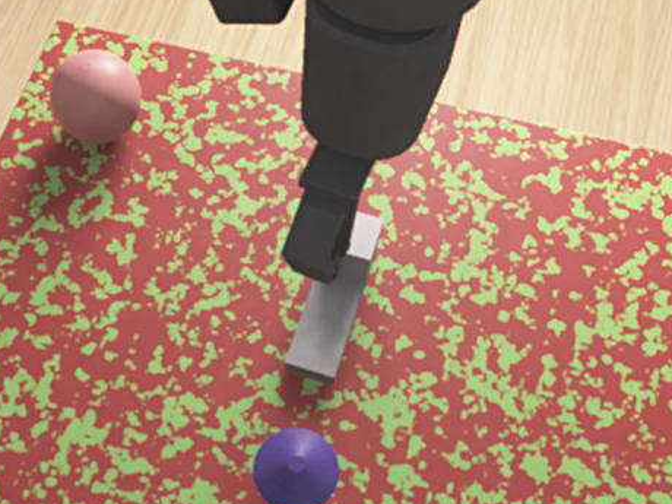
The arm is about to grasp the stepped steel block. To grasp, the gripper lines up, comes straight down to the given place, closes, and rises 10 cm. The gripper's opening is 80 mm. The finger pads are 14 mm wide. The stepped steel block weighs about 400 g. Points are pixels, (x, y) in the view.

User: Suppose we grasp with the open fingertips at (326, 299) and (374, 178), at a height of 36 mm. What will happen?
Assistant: It's held firmly, and lifts cleanly.
